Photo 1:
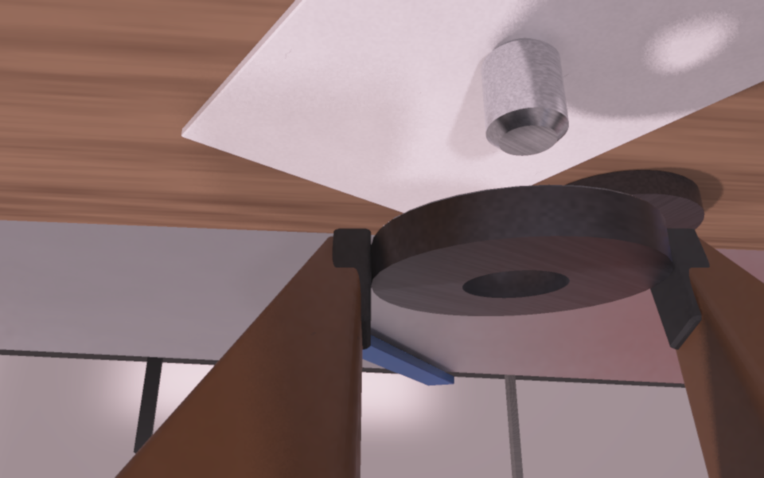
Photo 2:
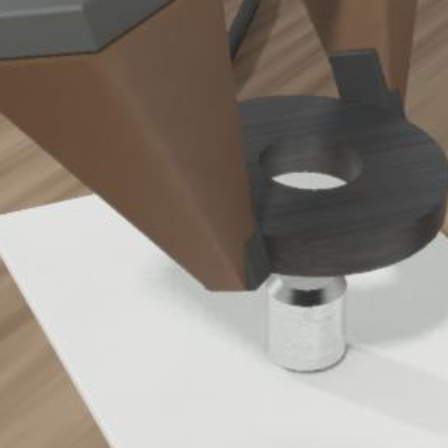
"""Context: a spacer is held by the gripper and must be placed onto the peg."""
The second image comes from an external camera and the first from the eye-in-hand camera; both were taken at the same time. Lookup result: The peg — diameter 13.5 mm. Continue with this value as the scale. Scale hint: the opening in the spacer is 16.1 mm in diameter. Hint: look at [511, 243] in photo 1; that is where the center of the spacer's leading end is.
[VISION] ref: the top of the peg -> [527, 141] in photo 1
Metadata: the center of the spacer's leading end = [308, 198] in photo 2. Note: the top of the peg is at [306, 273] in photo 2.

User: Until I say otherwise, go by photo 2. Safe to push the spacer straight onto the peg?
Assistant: Not yet. Swing the spacer's tail end 2.5° left, pivoting on its leading end. Shift the spacer 4.2 mm away from the camera. Then slide it straight on.
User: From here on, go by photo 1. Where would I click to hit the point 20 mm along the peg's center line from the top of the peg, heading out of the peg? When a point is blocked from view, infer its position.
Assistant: [539, 255]
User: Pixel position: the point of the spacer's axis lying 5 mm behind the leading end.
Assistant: [514, 274]
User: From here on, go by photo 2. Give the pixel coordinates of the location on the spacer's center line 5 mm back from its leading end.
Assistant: [310, 171]
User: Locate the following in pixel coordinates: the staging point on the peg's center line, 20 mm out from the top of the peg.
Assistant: [307, 170]
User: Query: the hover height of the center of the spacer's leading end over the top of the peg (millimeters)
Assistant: 17.3 mm
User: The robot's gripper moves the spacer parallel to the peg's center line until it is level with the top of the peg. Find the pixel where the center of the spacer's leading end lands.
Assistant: [307, 288]
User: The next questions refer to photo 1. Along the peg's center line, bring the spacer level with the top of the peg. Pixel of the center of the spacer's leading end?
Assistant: [503, 147]
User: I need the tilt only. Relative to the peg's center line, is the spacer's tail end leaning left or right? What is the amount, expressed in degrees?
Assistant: 0.0°
